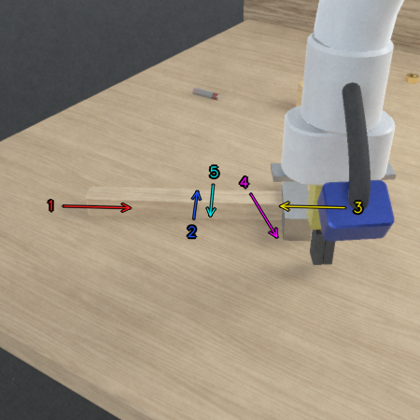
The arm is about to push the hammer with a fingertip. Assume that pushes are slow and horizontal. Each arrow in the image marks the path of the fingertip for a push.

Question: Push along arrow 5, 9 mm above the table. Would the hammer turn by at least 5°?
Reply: Yes
